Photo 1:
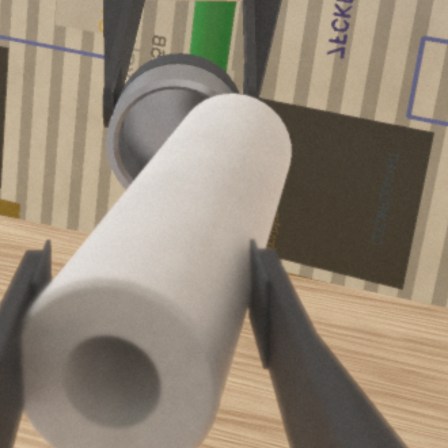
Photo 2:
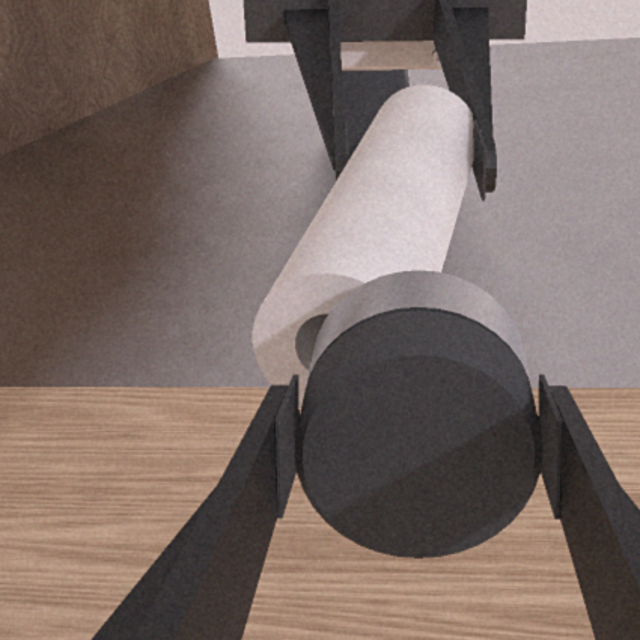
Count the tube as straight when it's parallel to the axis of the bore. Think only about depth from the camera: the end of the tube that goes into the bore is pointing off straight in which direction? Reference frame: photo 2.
Away from the camera
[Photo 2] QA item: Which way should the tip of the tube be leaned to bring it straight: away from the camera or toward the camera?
The tip should be leaned 4.9° toward the camera.
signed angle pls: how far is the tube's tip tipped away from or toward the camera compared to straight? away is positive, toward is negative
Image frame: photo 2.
+4.9°
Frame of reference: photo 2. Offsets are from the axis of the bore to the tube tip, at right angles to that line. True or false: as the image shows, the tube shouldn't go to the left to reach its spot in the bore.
True
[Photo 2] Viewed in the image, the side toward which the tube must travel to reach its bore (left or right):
Right
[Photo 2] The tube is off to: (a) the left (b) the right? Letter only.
a
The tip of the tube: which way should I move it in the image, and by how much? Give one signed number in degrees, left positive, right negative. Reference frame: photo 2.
-7.9°
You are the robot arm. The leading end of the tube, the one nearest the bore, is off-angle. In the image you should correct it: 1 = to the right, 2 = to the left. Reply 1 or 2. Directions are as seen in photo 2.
1
